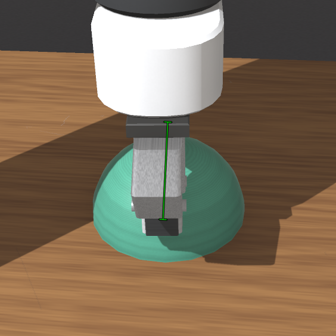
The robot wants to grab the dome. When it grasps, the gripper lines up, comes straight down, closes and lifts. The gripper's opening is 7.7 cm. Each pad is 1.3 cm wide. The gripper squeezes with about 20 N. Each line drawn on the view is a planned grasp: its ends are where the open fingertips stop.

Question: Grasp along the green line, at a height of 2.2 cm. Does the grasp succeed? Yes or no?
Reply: No
